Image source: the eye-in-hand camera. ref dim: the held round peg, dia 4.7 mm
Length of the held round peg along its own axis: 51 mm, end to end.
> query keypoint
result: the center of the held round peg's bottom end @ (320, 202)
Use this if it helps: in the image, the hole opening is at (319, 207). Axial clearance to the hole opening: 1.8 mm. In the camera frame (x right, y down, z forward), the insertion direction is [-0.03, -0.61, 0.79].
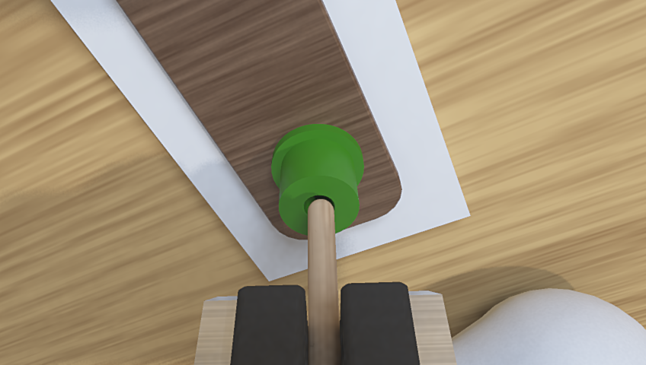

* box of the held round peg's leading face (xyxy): [314, 198, 326, 206]
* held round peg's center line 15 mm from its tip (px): (322, 272)
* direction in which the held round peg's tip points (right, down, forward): [-0.02, -0.73, 0.68]
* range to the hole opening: 9.4 cm
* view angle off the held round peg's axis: 49°
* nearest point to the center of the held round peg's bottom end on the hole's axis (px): (319, 213)
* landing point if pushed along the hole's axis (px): (320, 196)
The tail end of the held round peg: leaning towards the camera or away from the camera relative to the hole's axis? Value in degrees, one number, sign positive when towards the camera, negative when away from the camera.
-9
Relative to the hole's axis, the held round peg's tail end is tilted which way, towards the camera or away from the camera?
away
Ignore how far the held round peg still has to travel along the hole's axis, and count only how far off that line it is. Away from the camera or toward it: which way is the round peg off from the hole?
toward
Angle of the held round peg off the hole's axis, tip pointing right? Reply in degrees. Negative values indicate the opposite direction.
1
